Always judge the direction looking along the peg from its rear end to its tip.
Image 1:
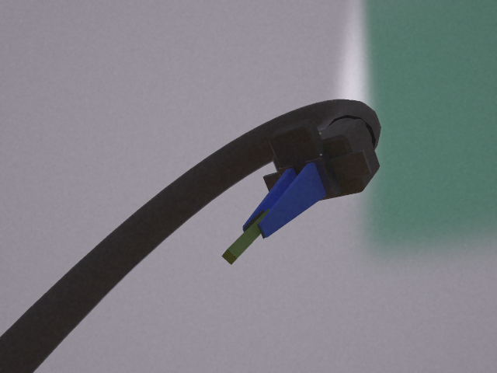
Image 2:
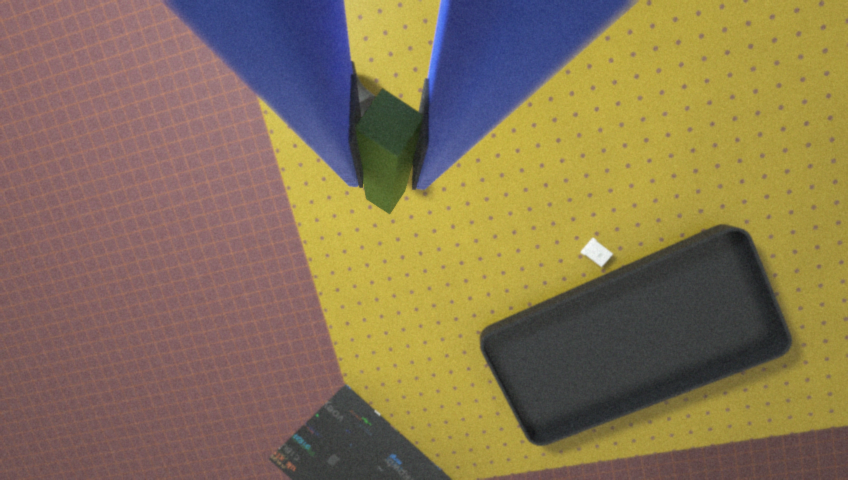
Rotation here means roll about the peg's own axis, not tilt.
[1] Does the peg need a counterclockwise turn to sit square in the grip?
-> Yes
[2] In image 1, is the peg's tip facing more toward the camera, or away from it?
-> Toward
